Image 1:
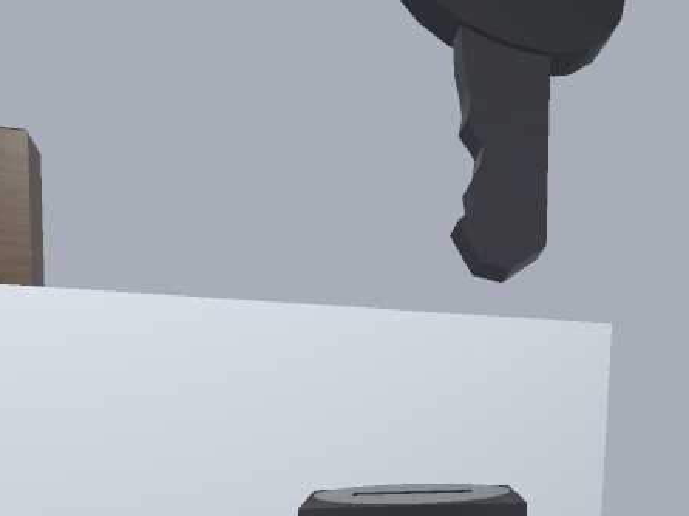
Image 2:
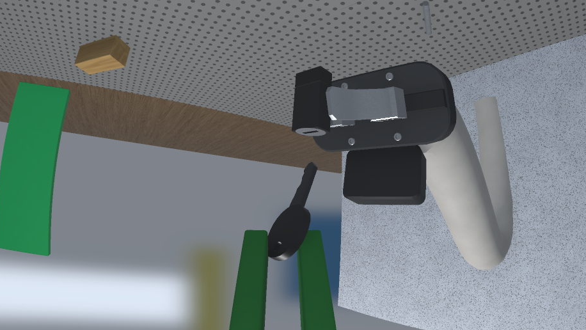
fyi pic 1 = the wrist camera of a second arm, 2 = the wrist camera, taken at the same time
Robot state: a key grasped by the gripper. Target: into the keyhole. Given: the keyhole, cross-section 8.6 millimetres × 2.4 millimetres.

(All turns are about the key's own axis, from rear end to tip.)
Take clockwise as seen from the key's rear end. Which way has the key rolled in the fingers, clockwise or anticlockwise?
clockwise
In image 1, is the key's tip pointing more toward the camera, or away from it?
toward
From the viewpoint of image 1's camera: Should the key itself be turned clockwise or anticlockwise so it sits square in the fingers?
clockwise
